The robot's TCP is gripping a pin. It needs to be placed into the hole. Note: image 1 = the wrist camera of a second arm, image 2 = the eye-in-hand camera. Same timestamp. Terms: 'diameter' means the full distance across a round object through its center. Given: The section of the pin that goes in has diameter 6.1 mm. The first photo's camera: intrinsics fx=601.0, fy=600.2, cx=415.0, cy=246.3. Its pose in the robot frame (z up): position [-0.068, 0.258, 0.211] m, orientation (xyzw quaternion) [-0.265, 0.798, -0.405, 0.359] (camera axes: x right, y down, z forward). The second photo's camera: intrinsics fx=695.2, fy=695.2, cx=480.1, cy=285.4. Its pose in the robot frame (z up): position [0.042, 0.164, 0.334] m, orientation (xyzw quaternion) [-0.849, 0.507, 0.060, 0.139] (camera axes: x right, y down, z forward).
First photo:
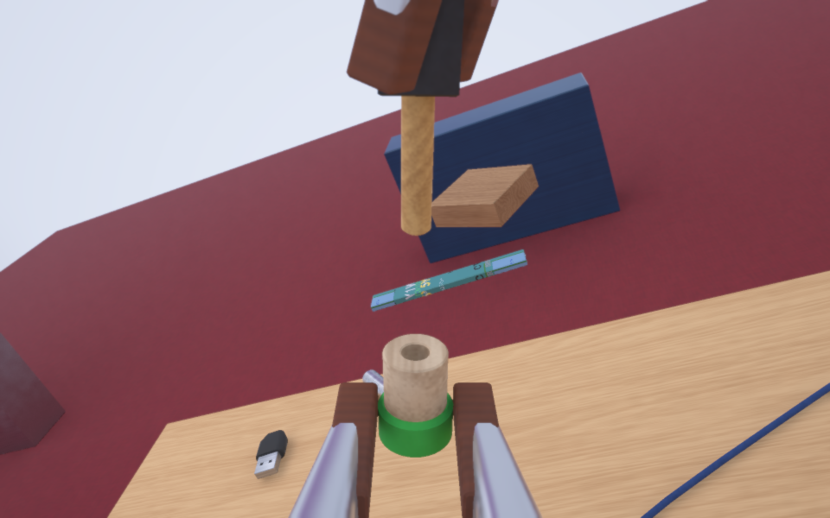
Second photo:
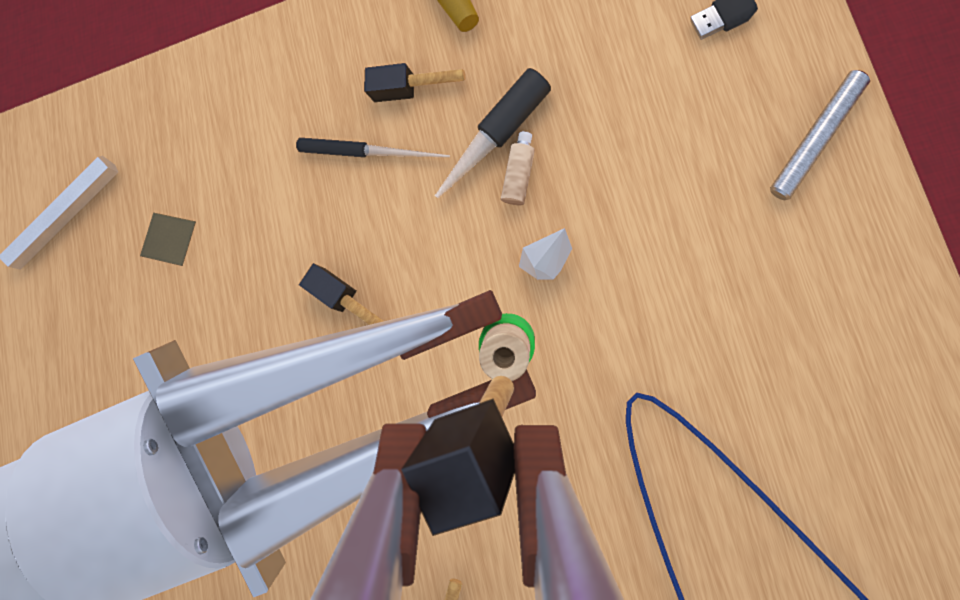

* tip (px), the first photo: (416, 229)
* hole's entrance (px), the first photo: (415, 351)
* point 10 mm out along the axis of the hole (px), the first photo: (415, 313)
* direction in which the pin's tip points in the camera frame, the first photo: [-0.01, 0.84, 0.54]
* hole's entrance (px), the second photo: (503, 358)
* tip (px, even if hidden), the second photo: (502, 386)
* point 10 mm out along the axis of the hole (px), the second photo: (501, 367)
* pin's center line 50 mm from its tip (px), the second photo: (455, 483)
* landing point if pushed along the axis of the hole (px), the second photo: (507, 356)
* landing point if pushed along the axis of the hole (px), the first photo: (416, 348)
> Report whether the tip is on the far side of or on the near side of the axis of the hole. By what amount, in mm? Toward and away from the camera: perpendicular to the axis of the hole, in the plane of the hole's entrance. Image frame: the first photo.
far side, 1 mm
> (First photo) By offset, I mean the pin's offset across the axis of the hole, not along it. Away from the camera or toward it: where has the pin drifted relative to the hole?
Away from it
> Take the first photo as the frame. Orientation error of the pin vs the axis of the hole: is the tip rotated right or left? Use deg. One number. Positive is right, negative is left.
-1
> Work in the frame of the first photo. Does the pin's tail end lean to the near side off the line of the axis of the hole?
yes
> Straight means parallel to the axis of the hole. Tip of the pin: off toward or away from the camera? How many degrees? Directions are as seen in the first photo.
Away, 7°
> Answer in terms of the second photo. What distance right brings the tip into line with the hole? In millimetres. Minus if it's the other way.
-1
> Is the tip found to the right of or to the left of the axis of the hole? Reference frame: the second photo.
right
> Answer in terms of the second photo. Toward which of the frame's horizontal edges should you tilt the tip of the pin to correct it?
Toward the bottom edge
